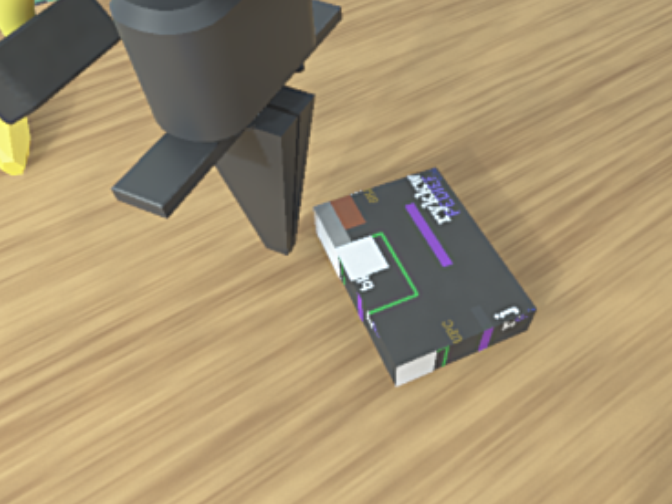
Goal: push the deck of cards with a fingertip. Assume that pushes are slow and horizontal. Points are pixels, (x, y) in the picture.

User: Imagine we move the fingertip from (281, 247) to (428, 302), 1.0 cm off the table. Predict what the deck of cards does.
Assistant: It slides, and turns counterclockwise by about 25° (seen from above).
